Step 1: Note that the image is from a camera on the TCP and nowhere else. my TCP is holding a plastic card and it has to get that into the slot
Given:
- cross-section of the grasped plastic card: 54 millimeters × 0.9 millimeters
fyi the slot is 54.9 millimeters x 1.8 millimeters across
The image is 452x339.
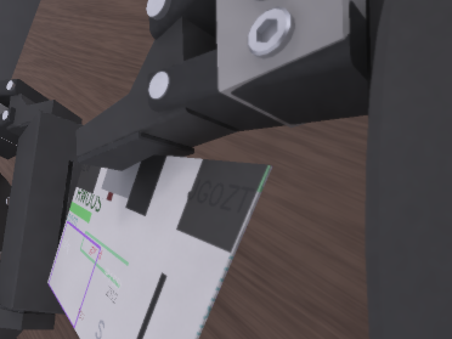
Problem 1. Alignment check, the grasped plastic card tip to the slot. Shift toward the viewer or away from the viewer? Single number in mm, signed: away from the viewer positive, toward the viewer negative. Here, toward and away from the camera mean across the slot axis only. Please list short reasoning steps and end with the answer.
Tip at (67, 219), slot at (63, 222)
Gap along the axis ≈ 14.2 mm
Pushed straight in, it lands at (55, 223)
Its miss has a component of 7.3 px toward the viewer
Scale that way ≈ 2.18 px/mm
Offset = 7.3 / 2.18 = 3.3 mm
Answer: 3.3

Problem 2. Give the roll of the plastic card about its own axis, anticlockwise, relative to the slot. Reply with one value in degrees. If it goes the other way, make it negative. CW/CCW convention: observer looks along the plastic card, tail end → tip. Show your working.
Across its tip, its midline runs from (49, 279) to (87, 153)
Matched to the slot, that would run from (52, 280) to (84, 152)
So it's rolled about 3° clockwise
Answer: -3

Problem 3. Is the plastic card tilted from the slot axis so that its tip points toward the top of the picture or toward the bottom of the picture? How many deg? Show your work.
Tip at (67, 219)
50 mm back along its center line: (118, 258)
If it were straight, that would be at (138, 195)
The difference has a component of 53.9 px toward the bottom of the picture
At about 3.86 px/mm, that's 53.9 / 3.86 = 14.0 mm
Its tail end leans asin(14.0 / 50) = 16° that way, so its tip points toward the top of the picture
Answer: 16 degrees up

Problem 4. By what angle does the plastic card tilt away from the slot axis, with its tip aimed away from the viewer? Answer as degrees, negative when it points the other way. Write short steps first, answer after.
Tip at (67, 219)
50 mm back along its center line: (118, 258)
If it were straight, that would be at (138, 195)
The difference has a component of 31.9 px toward the viewer
At about 3.32 px/mm, that's 31.9 / 3.32 = 9.6 mm
Its tail end leans asin(9.6 / 50) = 11° that way, so its tip points away from the viewer
Answer: 11

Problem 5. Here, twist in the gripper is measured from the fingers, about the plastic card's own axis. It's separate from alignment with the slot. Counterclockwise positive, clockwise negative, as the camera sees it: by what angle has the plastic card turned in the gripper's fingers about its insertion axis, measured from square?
-14°
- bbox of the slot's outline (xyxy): [52, 161, 73, 285]
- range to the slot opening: 15.1 cm
